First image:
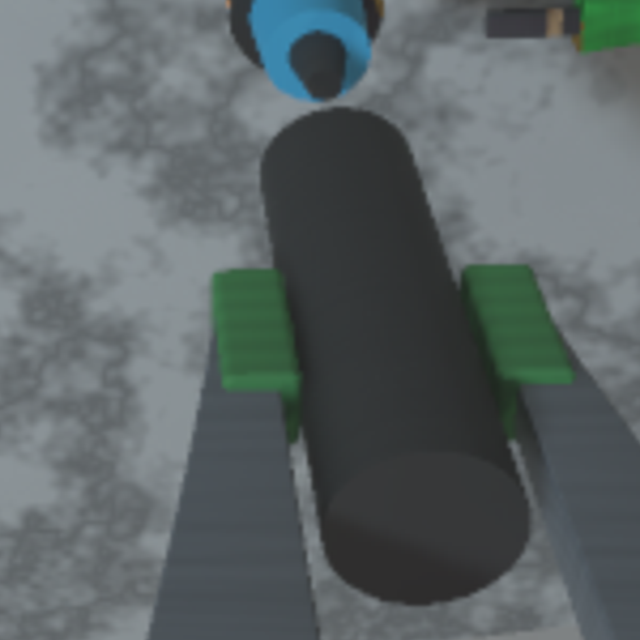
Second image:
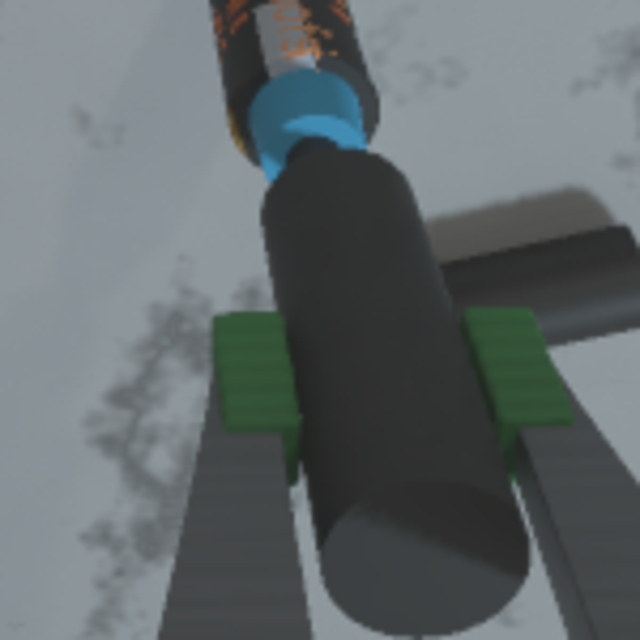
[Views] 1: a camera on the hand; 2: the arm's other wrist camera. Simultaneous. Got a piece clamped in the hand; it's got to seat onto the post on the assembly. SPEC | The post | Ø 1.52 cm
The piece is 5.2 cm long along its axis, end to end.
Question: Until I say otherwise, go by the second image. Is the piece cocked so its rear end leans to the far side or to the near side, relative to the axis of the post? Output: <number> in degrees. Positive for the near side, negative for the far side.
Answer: 1
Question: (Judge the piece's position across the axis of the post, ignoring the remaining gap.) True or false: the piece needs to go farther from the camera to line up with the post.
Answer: True
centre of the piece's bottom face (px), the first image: [336, 171]
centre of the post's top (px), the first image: [325, 85]
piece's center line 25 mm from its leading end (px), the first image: [372, 316]
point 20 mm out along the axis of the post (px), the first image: [350, 182]
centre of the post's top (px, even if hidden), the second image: [322, 190]
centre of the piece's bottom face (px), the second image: [337, 211]
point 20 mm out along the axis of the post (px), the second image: [346, 292]
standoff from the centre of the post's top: 11.2 mm
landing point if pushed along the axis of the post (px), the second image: [324, 159]
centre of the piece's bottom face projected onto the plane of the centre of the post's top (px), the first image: [323, 118]
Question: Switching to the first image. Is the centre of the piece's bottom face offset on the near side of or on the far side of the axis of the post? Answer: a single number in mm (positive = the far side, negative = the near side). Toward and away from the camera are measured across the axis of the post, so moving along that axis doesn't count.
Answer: 4.6
